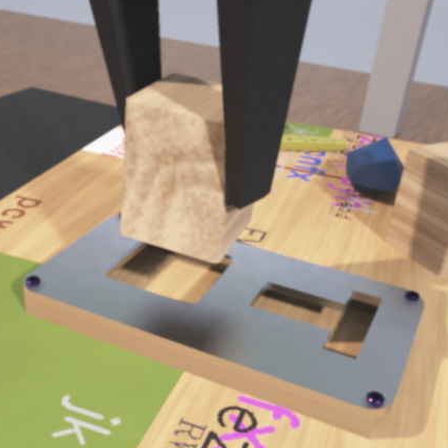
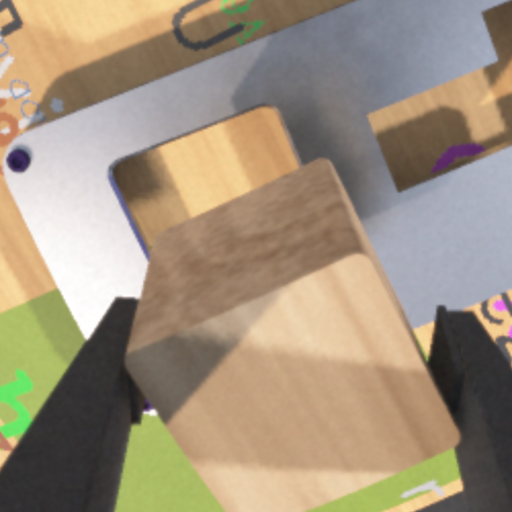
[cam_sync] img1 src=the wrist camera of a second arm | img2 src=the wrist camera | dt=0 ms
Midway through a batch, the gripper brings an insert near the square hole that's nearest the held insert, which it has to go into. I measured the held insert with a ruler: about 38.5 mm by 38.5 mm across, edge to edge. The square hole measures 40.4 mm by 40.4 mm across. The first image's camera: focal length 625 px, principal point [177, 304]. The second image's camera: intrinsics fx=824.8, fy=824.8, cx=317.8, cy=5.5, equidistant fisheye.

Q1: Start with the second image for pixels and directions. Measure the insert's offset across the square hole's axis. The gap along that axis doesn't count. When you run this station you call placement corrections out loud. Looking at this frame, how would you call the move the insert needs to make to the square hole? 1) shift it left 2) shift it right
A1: 1
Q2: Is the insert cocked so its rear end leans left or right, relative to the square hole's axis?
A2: right
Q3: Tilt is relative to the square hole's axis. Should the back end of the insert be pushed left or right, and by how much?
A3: Left, 3°
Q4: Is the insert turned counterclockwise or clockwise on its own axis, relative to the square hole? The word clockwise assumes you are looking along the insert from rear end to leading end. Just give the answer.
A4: counterclockwise
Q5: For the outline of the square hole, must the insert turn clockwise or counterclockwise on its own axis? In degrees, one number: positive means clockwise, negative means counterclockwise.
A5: 3
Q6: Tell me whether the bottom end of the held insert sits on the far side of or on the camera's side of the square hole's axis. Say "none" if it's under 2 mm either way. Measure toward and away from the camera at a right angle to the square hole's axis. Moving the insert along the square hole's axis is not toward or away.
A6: far side
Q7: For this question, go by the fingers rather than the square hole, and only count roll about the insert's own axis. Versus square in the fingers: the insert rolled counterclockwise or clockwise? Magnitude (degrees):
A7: counterclockwise, 29 degrees
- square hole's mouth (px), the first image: [170, 265]
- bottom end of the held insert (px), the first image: [187, 226]
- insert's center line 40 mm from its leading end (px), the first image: [200, 121]
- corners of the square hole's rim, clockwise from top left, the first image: [102, 274], [151, 234], [234, 258], [193, 303]
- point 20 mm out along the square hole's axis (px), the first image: [172, 222]
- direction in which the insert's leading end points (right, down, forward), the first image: [-0.09, 0.81, 0.58]
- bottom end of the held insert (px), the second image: [280, 277]
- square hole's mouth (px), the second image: [223, 216]
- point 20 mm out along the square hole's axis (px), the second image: [217, 250]
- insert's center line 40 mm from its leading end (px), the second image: [294, 379]
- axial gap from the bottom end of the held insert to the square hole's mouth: 25 mm
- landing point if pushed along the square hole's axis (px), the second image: [280, 232]
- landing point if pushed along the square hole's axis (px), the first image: [184, 282]
